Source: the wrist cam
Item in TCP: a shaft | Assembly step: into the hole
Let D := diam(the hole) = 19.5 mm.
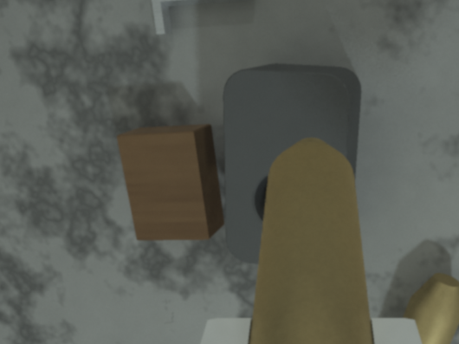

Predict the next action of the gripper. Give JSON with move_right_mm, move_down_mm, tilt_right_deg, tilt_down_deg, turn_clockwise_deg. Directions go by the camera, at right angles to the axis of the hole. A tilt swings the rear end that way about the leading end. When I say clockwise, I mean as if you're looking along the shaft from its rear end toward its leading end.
{"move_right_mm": -13.7, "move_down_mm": 20.8, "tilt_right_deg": -10, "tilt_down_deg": -18, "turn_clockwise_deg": 0}
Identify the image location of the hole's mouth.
(284, 203)
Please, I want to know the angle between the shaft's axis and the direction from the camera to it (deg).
29°
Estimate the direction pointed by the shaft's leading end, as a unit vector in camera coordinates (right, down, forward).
[0.00, -0.64, 0.77]
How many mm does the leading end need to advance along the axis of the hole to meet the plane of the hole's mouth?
30.5 mm
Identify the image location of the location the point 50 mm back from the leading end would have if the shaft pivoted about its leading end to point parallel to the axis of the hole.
(254, 218)
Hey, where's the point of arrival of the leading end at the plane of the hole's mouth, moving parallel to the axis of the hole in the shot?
(330, 135)
